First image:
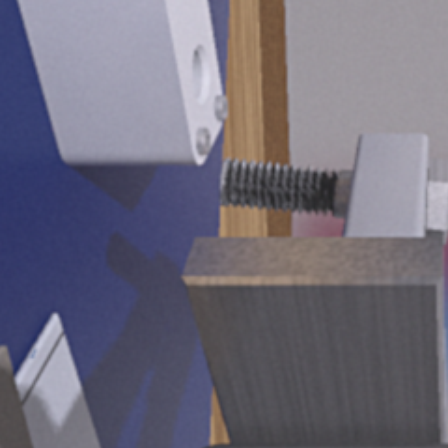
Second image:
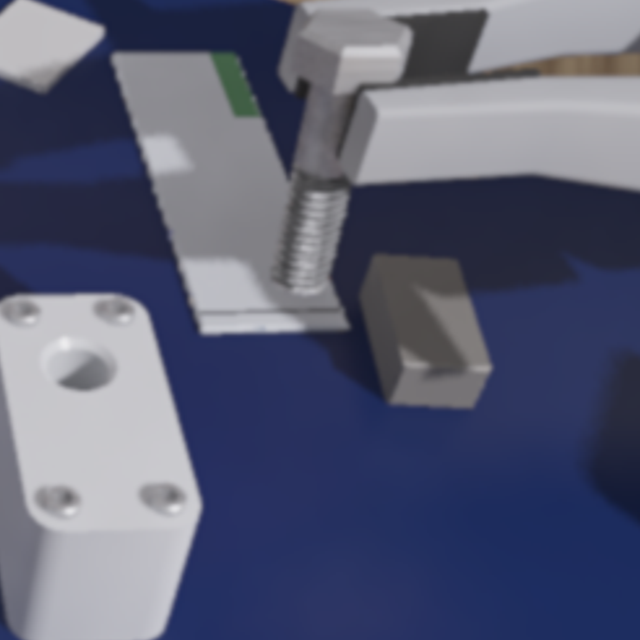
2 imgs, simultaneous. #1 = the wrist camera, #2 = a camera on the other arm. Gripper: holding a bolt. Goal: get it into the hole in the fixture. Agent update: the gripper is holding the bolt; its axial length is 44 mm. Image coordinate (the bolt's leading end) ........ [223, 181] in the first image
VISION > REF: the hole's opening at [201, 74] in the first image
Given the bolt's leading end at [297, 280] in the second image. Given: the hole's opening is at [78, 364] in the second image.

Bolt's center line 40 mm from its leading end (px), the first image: [427, 202]
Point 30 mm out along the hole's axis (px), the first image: [332, 74]
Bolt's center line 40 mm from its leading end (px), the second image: [350, 55]
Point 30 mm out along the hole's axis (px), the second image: [106, 223]
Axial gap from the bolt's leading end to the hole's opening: 13.0 mm
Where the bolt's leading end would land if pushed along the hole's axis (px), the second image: [279, 337]
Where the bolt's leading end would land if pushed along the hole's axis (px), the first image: [157, 181]

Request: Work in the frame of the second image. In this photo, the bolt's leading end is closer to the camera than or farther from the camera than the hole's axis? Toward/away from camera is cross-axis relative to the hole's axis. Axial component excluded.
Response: Farther

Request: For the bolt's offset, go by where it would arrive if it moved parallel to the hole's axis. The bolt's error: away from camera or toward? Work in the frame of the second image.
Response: Away from the camera.

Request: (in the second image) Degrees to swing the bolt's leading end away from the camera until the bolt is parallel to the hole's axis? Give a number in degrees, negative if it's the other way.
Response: 7

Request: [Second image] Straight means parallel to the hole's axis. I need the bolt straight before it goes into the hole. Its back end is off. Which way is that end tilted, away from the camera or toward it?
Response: Away from the camera.

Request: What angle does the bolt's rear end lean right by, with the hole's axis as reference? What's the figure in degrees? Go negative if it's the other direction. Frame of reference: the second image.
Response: -4

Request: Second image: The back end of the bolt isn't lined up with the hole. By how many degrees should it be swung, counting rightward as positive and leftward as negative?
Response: +4°
